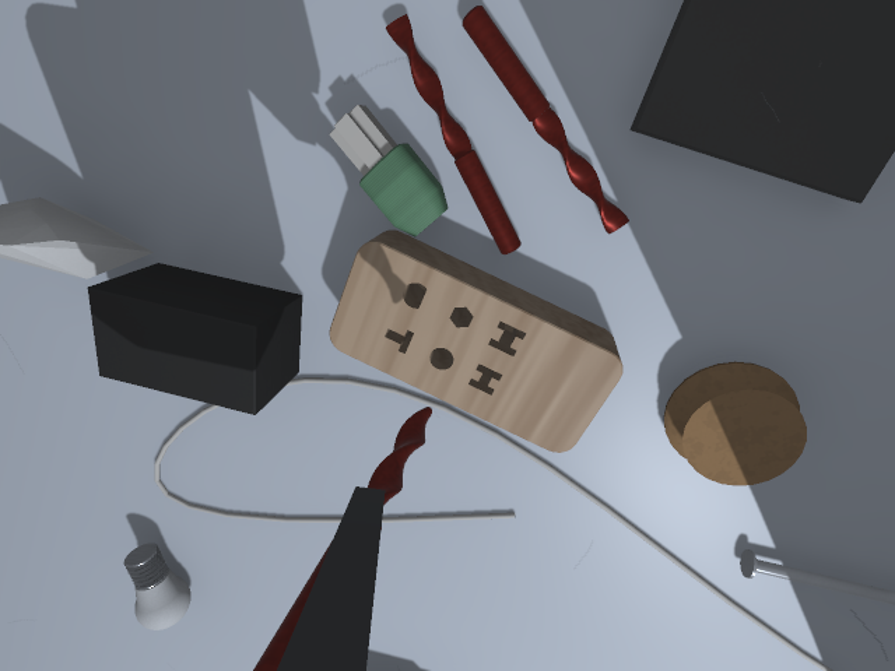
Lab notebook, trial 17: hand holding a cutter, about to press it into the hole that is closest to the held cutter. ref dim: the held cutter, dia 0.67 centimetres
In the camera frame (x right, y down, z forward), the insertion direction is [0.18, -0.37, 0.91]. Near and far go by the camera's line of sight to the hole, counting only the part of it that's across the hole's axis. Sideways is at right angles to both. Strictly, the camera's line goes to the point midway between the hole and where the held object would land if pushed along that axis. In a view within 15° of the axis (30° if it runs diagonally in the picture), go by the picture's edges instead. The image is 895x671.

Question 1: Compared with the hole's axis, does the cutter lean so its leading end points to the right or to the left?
right

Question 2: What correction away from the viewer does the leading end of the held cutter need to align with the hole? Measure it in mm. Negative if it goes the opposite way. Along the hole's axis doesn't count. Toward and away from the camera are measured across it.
-2

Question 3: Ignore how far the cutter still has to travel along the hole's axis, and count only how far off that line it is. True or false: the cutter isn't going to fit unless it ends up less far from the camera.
True

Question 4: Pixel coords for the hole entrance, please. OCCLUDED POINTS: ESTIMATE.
[441, 358]

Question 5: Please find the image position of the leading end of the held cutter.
[423, 416]

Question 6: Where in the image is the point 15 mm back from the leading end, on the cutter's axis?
[404, 450]

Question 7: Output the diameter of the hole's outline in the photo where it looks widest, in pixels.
24

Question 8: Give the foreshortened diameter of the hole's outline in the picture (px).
22

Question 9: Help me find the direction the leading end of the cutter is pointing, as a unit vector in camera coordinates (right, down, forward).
[0.24, -0.36, 0.90]

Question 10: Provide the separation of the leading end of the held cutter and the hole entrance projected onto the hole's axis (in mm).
28

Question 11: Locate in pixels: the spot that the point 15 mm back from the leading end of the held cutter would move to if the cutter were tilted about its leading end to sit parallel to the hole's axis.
[408, 451]

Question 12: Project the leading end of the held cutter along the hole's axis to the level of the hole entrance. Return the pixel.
[444, 367]

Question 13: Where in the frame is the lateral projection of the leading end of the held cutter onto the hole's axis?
[419, 406]
